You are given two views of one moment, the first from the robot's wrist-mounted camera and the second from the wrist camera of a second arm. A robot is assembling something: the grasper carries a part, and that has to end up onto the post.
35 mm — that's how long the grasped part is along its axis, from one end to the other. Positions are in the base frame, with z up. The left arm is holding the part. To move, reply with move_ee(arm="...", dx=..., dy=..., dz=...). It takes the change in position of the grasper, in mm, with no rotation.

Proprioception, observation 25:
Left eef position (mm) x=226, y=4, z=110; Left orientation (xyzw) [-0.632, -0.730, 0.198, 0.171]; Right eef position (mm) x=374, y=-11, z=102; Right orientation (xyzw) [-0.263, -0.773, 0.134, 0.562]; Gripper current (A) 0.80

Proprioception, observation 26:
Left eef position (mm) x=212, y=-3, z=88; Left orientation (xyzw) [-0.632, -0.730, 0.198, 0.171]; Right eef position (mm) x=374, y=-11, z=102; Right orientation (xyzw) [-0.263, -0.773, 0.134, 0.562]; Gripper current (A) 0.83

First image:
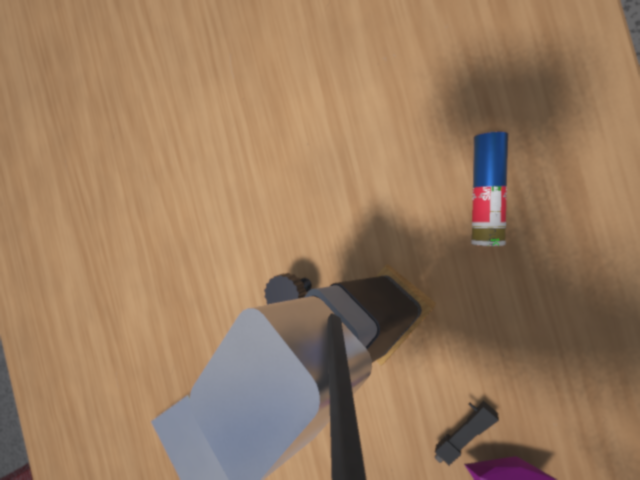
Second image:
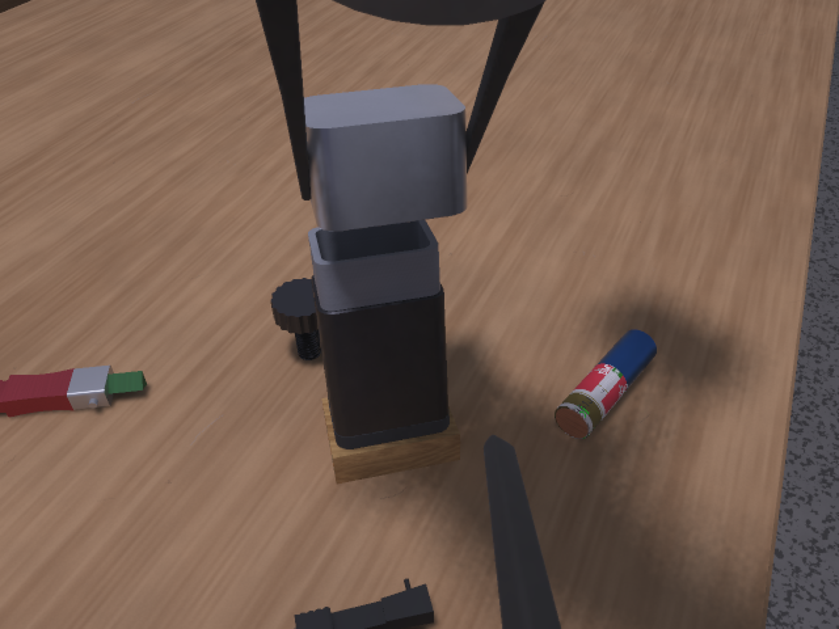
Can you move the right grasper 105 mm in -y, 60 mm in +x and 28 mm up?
move_ee(arm="right", dx=60, dy=-105, dz=28)
